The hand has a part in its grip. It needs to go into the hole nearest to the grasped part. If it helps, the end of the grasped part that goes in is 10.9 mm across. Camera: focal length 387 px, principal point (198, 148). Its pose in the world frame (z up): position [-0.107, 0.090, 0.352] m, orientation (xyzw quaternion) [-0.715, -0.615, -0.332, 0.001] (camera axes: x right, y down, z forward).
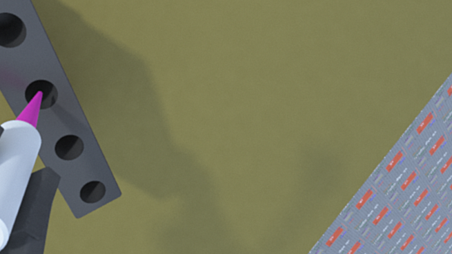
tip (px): (40, 93)
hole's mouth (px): (41, 94)
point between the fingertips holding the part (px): (7, 157)
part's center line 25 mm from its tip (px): (31, 111)
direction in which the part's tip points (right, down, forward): [-0.19, -0.46, 0.86]
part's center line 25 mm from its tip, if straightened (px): (48, 109)
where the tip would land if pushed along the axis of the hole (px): (39, 93)
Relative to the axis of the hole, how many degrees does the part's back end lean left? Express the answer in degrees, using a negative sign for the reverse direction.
17
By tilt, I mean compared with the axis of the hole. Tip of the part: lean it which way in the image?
Left
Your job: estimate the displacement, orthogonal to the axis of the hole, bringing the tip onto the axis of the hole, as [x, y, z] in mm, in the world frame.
[1.0, 0.7, 0.0]
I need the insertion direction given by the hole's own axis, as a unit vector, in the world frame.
[0.00, 0.00, -1.00]
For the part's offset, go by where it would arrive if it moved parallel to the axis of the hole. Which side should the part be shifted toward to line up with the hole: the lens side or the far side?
the far side
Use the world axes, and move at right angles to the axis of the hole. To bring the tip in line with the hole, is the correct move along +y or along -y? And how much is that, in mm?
0.7 mm +y
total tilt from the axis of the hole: 17°
